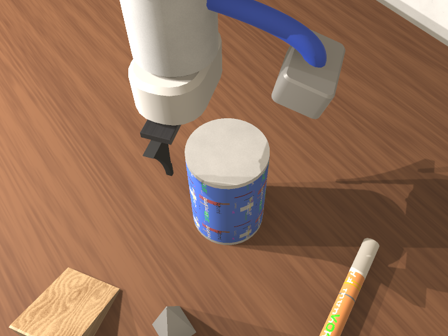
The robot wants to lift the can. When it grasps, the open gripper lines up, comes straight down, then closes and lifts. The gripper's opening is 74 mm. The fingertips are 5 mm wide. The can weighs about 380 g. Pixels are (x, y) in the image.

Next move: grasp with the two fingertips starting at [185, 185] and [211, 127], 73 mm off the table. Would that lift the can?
No.
